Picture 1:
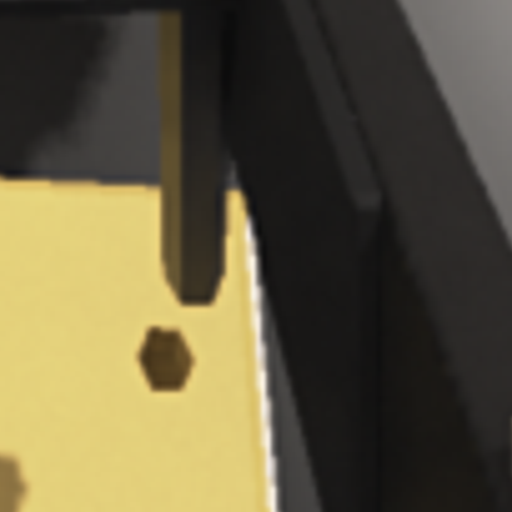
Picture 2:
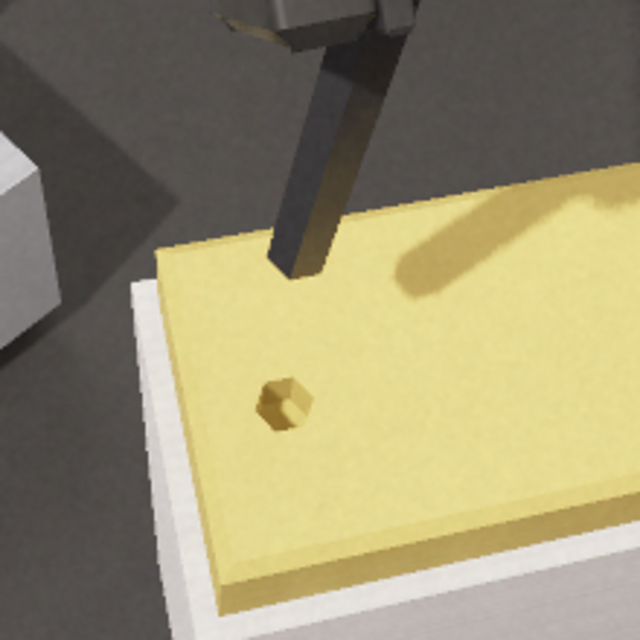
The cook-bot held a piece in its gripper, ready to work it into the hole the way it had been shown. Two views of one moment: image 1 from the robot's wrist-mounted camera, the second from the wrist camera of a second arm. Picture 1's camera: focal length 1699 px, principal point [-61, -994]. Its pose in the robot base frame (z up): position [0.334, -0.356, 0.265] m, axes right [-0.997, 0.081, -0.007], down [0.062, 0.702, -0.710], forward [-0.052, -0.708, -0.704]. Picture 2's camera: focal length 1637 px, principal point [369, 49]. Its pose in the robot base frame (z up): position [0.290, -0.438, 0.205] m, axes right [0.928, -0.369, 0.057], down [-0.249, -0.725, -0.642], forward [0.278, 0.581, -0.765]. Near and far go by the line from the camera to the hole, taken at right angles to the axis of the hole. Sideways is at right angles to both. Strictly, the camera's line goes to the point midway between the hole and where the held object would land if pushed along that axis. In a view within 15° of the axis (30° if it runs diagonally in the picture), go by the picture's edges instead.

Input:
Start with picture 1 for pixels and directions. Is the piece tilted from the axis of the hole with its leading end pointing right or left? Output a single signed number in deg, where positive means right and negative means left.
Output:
4

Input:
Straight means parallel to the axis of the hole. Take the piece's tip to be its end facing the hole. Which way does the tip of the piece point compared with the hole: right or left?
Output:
Right
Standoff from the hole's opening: 26.4 mm
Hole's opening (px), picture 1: [165, 359]
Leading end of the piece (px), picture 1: [193, 274]
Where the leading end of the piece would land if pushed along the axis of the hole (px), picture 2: [279, 380]
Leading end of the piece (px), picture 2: [297, 253]
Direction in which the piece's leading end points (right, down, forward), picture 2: [-0.17, 0.53, 0.83]
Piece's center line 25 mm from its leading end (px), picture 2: [355, 73]

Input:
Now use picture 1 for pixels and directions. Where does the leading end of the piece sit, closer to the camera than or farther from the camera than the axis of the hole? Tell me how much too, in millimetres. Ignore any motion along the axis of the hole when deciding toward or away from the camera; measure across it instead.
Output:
Closer, 2.1 mm

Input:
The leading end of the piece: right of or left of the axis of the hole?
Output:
Right

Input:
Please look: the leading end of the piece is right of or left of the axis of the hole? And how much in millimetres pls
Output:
Right, 0.7 mm
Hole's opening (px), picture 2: [284, 404]
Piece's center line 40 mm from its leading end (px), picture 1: [197, 33]
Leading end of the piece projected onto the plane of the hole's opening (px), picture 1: [166, 390]
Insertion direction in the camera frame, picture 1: [0.00, 0.81, 0.59]
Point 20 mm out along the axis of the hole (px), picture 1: [185, 272]

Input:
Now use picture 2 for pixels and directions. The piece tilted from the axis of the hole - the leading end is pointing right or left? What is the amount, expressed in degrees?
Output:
Left, 4 degrees

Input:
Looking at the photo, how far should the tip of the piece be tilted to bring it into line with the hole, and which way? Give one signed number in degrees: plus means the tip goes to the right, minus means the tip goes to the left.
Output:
4°
